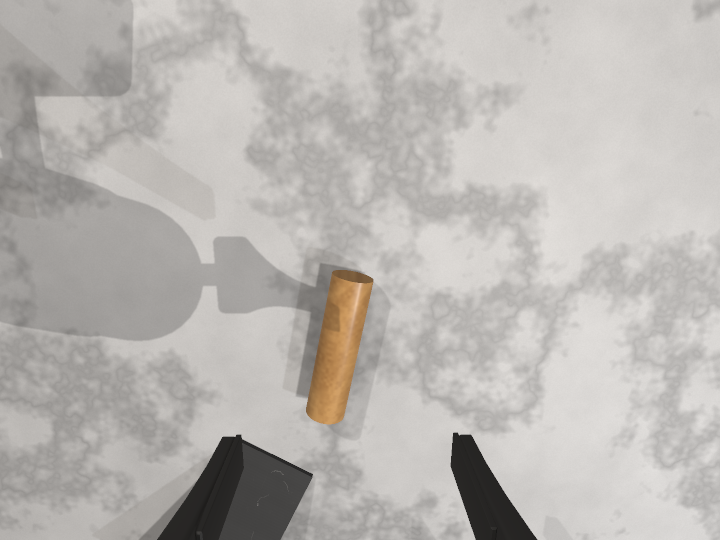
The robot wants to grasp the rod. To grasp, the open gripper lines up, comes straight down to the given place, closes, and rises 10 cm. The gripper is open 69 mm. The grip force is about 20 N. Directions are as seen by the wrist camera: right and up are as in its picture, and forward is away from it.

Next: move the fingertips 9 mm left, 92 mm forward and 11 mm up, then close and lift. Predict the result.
It slips out of the fingers as they lift.

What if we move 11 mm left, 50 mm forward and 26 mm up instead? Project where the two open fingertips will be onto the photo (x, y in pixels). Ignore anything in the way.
(251, 344) and (403, 343)

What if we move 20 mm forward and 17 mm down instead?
(258, 470) and (439, 468)

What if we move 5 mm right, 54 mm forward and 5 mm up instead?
(287, 387) and (434, 387)

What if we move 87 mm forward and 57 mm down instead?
(289, 484) and (415, 482)
